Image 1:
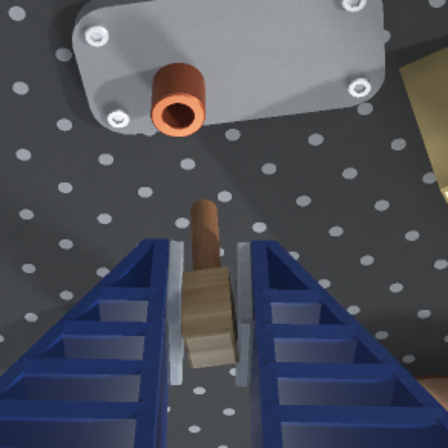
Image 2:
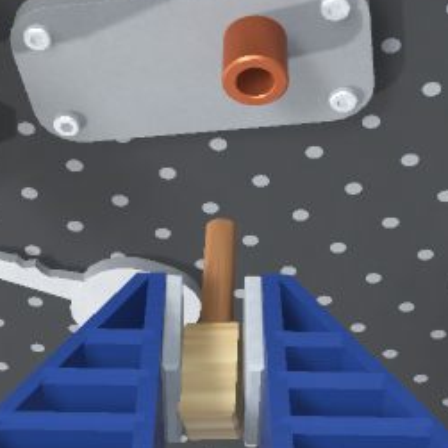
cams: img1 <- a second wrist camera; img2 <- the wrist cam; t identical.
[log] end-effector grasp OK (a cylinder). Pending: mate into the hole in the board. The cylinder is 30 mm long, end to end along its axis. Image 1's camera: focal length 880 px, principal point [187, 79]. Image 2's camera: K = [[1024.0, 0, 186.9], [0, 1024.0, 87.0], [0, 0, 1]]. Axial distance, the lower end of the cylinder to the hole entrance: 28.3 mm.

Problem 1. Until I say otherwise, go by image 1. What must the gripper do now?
Swing the cylinder's tail end 4 degrees further from the camera, pivoting on its tip. Shift the cylinder 4.6 mm to the left and 2.3 mm further from the camera. Then guide it straight in.
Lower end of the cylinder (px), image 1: [203, 209]
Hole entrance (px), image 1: [178, 116]
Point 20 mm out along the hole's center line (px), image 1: [176, 186]
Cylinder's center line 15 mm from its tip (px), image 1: [207, 274]
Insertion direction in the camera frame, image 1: [0.00, -0.58, 0.82]
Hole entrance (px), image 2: [255, 82]
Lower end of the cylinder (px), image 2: [221, 228]
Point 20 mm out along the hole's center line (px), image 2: [255, 174]
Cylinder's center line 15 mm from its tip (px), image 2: [216, 321]
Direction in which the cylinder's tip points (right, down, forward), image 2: [0.07, -0.71, 0.70]
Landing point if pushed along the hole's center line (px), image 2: [225, 92]
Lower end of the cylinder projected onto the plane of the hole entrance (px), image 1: [202, 106]
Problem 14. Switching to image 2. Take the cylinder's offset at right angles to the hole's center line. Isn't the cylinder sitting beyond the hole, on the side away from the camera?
Yes
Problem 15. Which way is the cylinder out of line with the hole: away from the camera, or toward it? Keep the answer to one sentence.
It is out of line away from the camera.
